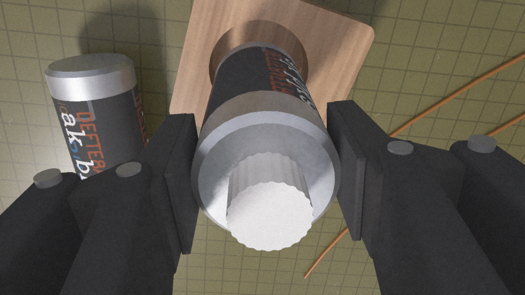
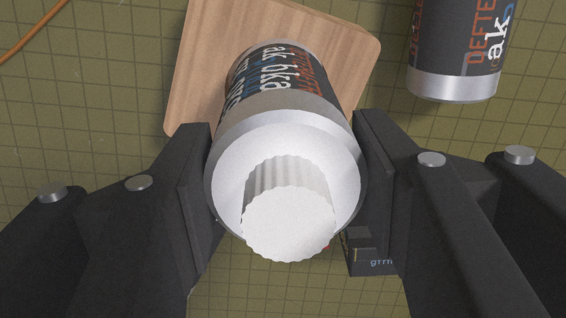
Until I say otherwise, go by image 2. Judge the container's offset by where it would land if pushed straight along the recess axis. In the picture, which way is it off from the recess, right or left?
right
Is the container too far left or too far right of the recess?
right
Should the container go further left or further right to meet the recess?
left
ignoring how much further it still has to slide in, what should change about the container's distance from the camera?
make it farther
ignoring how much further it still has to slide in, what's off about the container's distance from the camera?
it's too close
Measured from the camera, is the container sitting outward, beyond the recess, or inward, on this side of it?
Inward
